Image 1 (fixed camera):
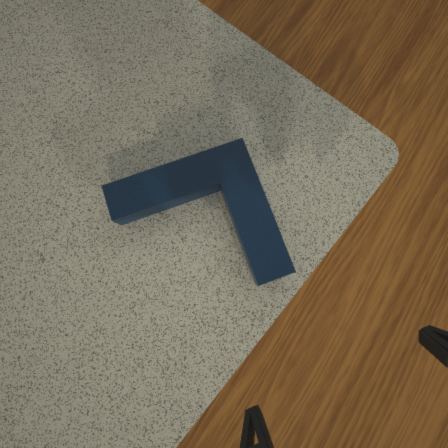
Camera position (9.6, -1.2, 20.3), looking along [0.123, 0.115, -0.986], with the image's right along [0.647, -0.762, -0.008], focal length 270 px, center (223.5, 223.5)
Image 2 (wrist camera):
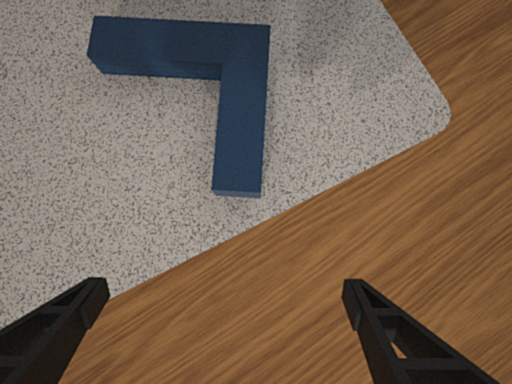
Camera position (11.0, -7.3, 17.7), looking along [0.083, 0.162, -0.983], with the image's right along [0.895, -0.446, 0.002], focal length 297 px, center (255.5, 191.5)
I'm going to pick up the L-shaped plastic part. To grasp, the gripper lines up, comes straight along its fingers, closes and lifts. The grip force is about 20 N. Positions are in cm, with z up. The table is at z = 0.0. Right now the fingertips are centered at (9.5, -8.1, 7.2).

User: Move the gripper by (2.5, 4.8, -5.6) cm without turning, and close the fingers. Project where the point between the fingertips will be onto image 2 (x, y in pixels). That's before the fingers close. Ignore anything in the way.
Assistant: (239, 172)

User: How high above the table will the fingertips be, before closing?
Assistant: 1.6 cm

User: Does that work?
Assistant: Yes.

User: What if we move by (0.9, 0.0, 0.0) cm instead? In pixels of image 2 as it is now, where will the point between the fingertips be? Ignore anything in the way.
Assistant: (250, 273)

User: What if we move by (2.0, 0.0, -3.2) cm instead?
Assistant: (272, 257)

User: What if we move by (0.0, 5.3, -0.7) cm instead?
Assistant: (169, 159)

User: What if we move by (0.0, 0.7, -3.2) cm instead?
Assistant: (225, 262)

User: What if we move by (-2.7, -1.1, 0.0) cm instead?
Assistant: (165, 356)

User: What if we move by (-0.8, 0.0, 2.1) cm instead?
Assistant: (189, 312)
